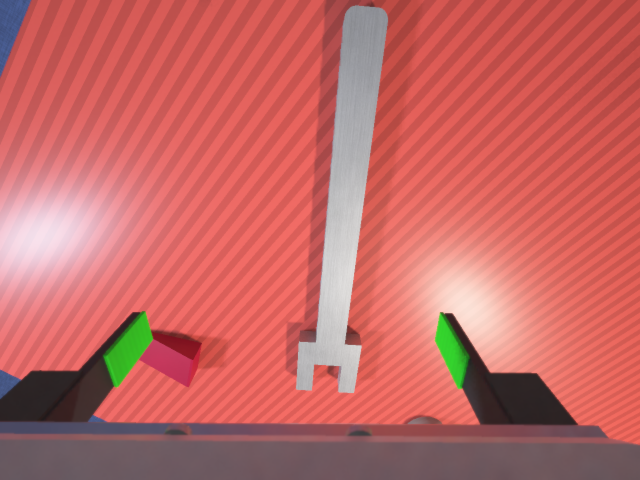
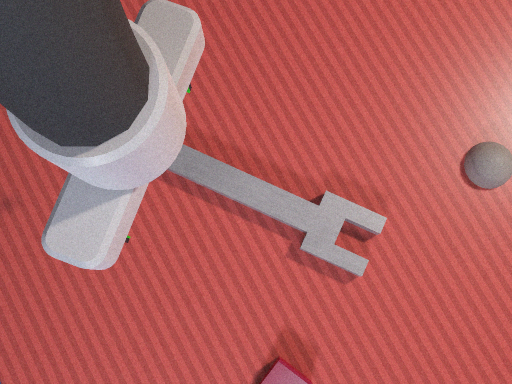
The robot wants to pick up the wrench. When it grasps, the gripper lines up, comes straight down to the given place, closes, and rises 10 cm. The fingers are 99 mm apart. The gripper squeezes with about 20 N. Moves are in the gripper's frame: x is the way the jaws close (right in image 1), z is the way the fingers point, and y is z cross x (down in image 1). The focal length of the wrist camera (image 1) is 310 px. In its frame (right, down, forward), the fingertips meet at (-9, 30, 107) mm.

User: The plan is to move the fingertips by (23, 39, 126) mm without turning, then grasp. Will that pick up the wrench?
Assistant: Yes

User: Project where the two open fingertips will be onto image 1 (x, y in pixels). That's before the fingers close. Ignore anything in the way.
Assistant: (274, 260) and (404, 260)

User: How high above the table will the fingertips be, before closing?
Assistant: 8 mm
